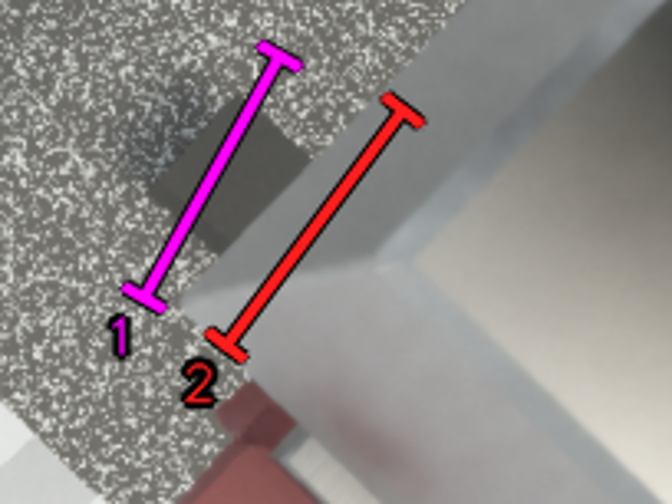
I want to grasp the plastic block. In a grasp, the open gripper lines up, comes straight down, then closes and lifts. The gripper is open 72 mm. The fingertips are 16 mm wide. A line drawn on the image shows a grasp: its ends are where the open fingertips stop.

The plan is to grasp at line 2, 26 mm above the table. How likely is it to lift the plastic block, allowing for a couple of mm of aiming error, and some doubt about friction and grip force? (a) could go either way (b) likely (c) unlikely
c
